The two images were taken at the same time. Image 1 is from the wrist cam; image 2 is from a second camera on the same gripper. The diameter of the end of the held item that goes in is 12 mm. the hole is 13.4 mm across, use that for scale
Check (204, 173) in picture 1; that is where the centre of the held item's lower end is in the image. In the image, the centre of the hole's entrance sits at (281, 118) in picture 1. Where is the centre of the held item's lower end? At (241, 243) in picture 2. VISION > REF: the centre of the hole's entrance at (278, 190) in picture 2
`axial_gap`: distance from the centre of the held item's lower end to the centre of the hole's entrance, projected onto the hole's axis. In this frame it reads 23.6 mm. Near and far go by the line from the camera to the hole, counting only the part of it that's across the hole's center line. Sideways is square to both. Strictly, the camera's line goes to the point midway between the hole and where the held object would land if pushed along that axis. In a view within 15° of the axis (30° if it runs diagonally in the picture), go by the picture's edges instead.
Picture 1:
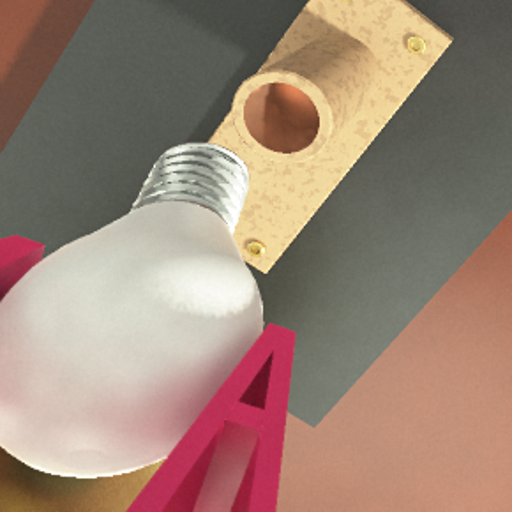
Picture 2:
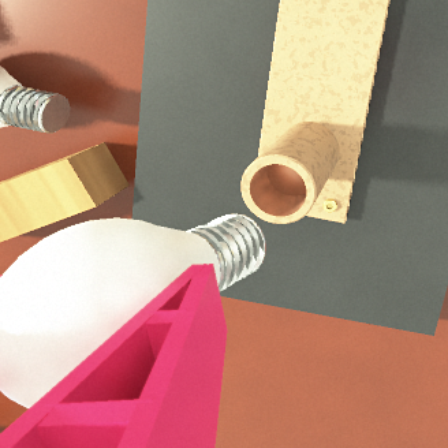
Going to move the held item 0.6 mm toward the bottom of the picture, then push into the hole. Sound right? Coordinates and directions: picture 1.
Not yet. Tilt the held item's back end 20 degrees toward the top of the picture, pivoting on its leading end. Then make that move, and push it straight in.
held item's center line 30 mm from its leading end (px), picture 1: (121, 372)
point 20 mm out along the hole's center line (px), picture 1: (220, 165)
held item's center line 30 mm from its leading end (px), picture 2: (76, 322)
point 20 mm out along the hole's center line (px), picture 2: (245, 232)
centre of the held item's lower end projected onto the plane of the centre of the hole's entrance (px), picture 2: (280, 192)
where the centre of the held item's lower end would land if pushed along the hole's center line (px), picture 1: (279, 115)
